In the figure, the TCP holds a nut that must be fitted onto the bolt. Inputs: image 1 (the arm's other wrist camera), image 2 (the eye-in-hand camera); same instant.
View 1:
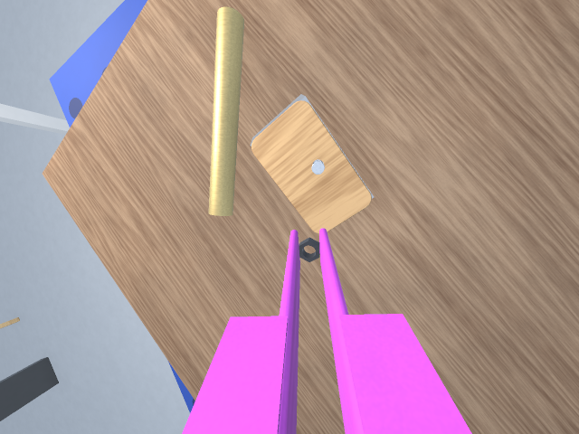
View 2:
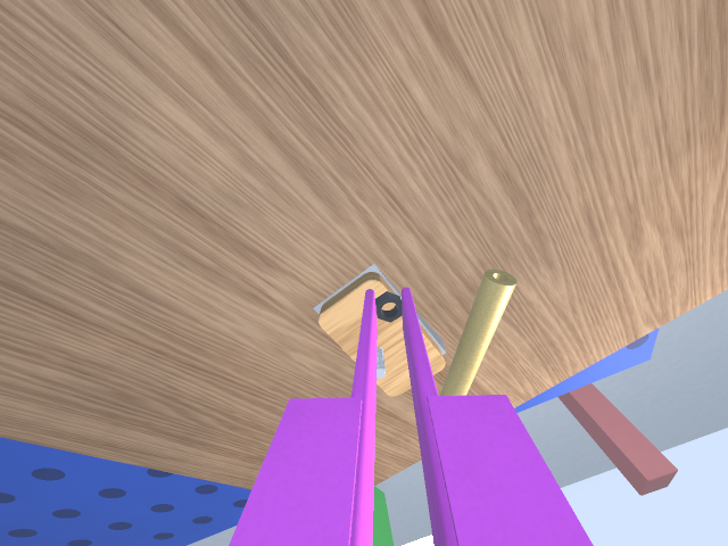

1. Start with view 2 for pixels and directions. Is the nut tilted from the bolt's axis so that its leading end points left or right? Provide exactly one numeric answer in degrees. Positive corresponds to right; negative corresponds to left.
-4.9
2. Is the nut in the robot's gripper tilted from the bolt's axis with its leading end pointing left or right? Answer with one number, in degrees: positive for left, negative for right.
4.9
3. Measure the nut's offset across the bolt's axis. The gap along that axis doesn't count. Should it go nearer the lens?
No
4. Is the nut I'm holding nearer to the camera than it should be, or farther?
It's nearer than it should be.
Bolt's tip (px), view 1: (318, 168)
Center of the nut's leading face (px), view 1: (310, 247)
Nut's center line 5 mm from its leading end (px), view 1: (308, 251)
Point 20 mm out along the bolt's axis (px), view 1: (318, 173)
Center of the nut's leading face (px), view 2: (387, 303)
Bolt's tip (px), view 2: (379, 373)
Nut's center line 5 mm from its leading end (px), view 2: (389, 310)
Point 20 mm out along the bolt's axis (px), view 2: (382, 410)
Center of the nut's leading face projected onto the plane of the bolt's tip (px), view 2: (386, 298)
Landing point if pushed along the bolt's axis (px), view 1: (310, 243)
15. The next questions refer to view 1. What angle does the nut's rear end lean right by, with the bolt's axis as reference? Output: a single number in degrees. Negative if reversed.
-5.2
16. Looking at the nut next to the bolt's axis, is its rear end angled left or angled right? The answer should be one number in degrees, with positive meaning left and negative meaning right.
5.2
